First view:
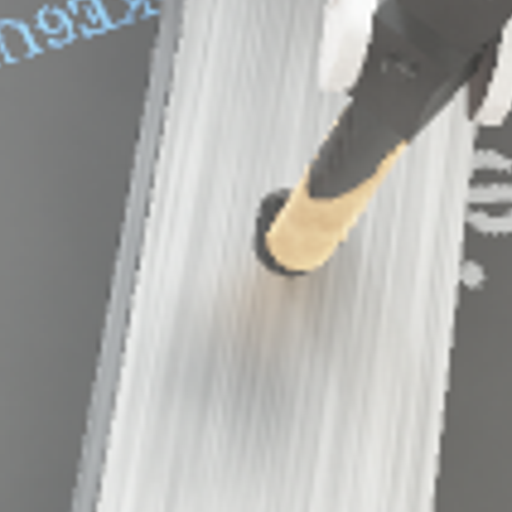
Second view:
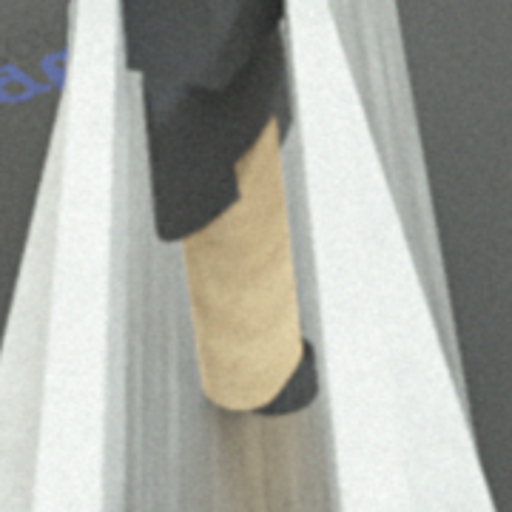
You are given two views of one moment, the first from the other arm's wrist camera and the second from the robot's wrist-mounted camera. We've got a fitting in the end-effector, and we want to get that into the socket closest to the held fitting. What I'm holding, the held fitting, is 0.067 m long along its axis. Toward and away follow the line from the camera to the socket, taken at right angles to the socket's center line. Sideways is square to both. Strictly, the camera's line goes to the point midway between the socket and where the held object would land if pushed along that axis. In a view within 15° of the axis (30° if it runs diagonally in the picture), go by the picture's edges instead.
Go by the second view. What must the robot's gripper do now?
Twist the fitting 30.2 degrees counterclockwise, as seen from its rear end. Shift the fitting 2 mm right. Then guide it straight in.

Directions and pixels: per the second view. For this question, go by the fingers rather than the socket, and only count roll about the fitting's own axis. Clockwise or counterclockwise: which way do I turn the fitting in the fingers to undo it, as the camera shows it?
counterclockwise

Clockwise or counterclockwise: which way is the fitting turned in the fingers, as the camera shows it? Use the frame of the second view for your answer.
clockwise
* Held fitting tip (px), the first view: (306, 235)
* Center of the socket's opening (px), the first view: (288, 232)
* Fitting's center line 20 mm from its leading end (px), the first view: (370, 134)
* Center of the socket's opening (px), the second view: (275, 372)
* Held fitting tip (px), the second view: (252, 370)
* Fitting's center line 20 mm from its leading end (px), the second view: (225, 159)
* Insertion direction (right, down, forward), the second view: [0.10, 0.85, 0.52]
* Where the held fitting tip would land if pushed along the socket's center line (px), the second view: (252, 373)
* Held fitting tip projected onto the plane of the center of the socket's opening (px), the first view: (305, 236)
